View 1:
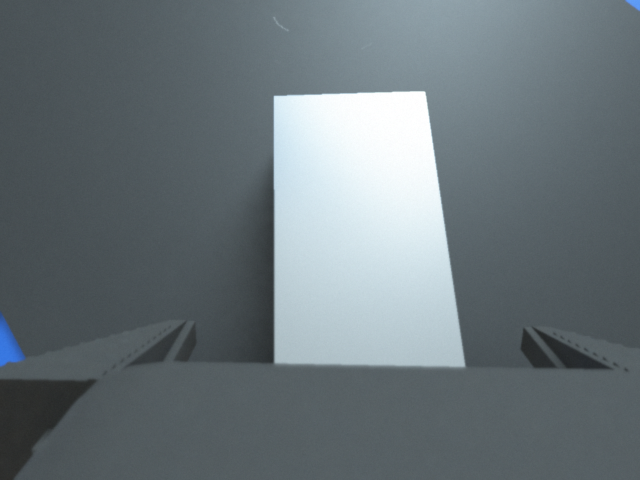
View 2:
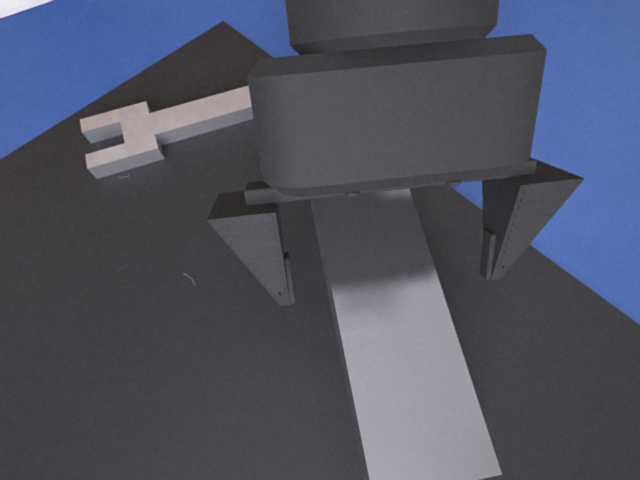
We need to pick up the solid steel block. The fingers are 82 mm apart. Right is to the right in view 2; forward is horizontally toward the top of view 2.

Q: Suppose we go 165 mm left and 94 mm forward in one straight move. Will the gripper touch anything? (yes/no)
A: yes
